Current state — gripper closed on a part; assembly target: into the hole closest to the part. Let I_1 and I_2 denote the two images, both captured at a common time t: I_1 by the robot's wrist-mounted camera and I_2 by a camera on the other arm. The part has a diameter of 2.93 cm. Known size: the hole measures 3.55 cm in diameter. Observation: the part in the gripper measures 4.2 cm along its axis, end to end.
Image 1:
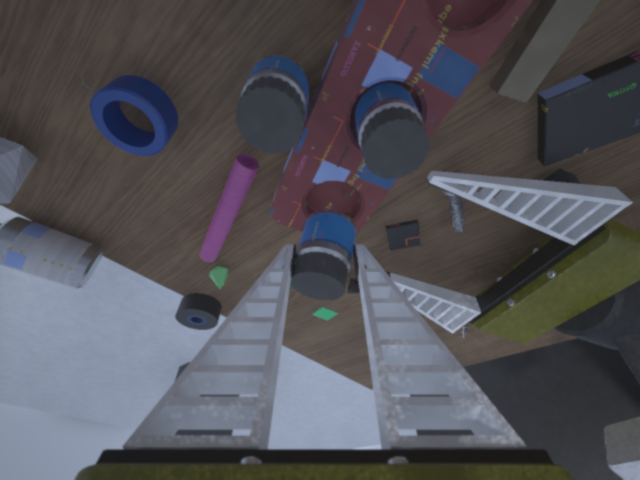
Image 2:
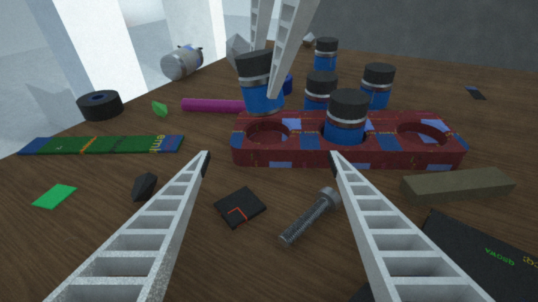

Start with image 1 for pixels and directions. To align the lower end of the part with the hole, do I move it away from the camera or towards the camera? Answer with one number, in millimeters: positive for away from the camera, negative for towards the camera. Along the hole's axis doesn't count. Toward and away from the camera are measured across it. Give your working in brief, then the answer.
Image 1: leading end at x=331, y=225, hole at x=333, y=206
Image 2: leading end at x=266, y=110, hole at x=267, y=130
Let g be the gap along the axis, d the offset away from image 1's camera, and s the offset to the right in image 1
s ≈ -1.4 mm
In image 1 it looks 10.7 mm out along the axis: 0.63 g + 0.78 d = 10.7
In image 2 it looks 15.0 mm out along the axis: 0.84 g - 0.21 d - 0.5 s = 15.0
Solving: g = 17.0 mm, d = 0.0 mm
Answer: 0.0
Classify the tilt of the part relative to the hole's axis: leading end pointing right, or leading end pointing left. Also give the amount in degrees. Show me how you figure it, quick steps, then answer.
Leading end at x=331, y=225
30 mm back along its center line: x=321, y=267
If it were straight, that would be at x=332, y=264
The difference has a component of 10.9 px left
At about 1.93 px/mm, that's 10.9 / 1.93 = 5.6 mm
Its rear end leans asin(5.6 / 30) = 11° that way, so its leading end points right
Answer: Right, 11°
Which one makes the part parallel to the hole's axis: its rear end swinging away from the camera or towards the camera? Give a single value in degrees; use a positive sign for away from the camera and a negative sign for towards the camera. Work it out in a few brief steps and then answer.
Leading end at x=331, y=225
30 mm back along its center line: x=321, y=267
If it were straight, that would be at x=332, y=264
The difference has a component of 4.0 px away from the camera
At about 1.24 px/mm, that's 4.0 / 1.24 = 3.2 mm
Its rear end leans asin(3.2 / 30) = 6° that way, so its leading end points towards the camera
Answer: -6
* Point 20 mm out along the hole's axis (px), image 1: x=334, y=228
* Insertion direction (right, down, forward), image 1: [0.00, -0.72, 0.69]
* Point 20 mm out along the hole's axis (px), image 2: x=267, y=107
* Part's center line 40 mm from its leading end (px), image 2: x=254, y=56
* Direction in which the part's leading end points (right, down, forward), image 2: [0.20, 0.85, 0.49]
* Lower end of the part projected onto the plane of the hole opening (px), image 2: x=267, y=129
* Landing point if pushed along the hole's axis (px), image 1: x=331, y=206
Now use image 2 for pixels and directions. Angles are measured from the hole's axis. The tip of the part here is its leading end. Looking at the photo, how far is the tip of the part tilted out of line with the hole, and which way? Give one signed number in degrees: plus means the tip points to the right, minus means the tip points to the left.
10°
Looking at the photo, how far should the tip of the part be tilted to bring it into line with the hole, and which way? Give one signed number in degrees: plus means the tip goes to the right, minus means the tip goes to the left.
-10°
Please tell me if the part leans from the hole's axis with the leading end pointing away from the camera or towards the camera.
Towards
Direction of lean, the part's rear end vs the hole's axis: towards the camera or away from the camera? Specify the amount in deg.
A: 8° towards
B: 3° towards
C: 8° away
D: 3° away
C
